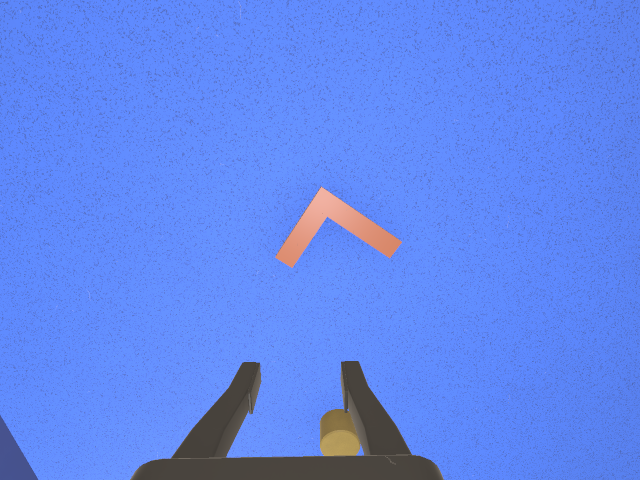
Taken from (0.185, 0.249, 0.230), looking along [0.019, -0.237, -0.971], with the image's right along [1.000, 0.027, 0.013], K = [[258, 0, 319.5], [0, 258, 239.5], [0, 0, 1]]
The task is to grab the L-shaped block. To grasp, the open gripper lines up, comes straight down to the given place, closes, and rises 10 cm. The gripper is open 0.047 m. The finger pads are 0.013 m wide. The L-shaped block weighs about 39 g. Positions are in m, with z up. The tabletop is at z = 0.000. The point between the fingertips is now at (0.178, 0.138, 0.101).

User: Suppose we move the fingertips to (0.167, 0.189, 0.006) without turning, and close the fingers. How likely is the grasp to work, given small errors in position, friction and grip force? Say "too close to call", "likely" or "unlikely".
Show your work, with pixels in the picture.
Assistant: Open fingertips: (269, 245) and (322, 245)
Their height above the table: 0.006 m
Way in: clear.
The fingers overlap it by 0.013 m from their tips.
Width at the pads: 0.028 m
Once gripped, the pads press on it head-on.
Weight: about 39 g
Center of mass: (333, 227), 0.040 m horizontally from the middle of where it's gripped
The pads can hold that.
Answer: likely
